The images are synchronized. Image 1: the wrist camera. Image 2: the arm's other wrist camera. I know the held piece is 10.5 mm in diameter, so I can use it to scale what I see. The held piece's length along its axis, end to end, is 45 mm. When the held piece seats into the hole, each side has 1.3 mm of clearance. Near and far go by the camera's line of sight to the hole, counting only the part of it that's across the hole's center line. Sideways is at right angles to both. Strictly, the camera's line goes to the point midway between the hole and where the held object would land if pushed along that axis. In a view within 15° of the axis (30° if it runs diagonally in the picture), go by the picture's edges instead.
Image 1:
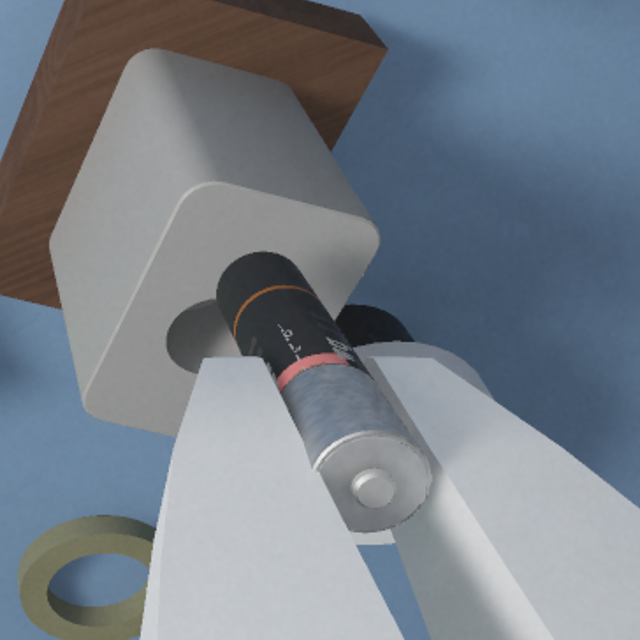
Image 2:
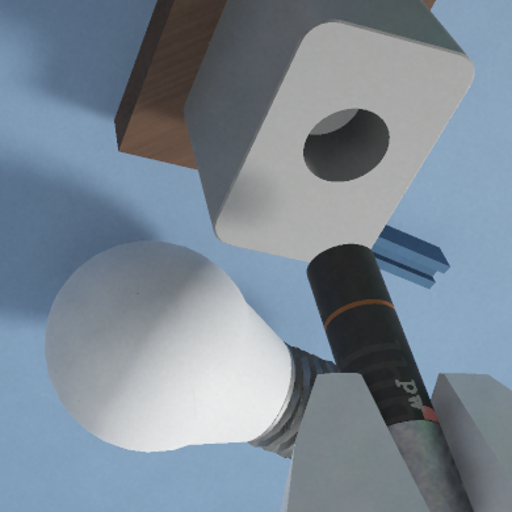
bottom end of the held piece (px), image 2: (339, 263)
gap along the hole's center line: 10.0 mm
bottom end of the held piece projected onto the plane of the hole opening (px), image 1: (239, 244)
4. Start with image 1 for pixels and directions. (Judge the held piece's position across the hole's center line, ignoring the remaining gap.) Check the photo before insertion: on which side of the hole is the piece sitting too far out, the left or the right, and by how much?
The right, 7.3 mm
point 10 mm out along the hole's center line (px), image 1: (233, 385)
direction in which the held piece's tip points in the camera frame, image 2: [-0.08, -0.78, 0.62]
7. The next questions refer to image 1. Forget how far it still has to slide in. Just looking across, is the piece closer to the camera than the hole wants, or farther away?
closer
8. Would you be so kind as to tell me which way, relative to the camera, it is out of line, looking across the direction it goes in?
Toward the camera
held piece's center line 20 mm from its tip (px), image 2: (378, 372)
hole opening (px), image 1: (214, 337)
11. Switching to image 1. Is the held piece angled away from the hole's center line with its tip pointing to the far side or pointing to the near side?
far side
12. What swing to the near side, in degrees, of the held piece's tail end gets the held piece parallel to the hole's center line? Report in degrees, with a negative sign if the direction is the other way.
-14
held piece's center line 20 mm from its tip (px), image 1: (301, 363)
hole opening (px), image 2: (346, 146)
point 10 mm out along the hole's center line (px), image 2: (364, 181)
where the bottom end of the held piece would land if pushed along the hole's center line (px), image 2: (323, 225)
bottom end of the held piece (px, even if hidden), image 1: (259, 290)
